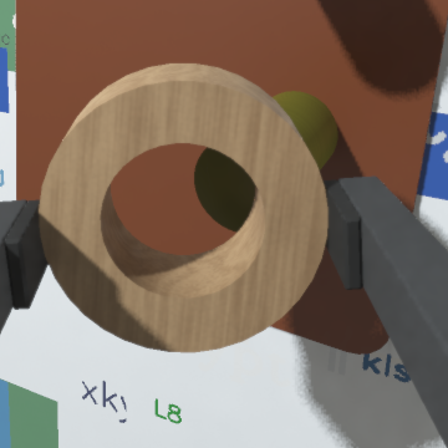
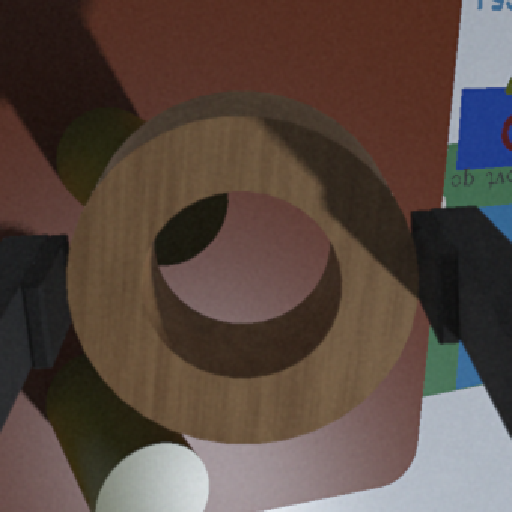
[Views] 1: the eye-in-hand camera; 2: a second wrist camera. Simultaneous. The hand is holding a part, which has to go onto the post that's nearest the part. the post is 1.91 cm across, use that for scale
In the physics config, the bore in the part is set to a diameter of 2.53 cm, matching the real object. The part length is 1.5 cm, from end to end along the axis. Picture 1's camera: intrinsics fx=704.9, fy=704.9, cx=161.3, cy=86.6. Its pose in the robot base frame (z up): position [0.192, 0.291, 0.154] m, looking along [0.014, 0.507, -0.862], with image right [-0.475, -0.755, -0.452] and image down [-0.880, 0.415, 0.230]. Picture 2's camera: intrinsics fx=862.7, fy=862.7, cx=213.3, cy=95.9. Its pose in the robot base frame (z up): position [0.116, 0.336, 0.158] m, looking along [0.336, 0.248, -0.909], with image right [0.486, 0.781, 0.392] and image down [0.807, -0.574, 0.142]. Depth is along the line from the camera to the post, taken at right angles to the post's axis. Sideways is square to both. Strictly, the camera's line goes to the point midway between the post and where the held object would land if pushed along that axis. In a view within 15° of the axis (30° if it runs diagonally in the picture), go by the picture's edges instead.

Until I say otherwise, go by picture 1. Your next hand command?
Tilt the part's tail end 16 degrees up in the image and 20 degrees away from the camera, pivoting on its leading end. Shift the part 6.7 mm down in the image. Then push it straight on.
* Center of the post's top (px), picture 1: (240,186)
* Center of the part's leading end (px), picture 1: (182,187)
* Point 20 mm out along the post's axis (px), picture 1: (196,229)
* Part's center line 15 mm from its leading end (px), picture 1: (182,221)
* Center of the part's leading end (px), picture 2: (241,241)
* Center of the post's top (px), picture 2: (171,205)
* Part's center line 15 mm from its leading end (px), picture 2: (241,285)
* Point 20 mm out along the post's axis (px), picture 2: (224,244)
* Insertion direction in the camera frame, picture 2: [-0.39, -0.14, 0.91]
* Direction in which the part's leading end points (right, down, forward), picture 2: [0.03, -0.21, 0.98]
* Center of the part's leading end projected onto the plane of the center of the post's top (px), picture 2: (209,219)
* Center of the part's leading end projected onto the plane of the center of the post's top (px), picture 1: (209,165)
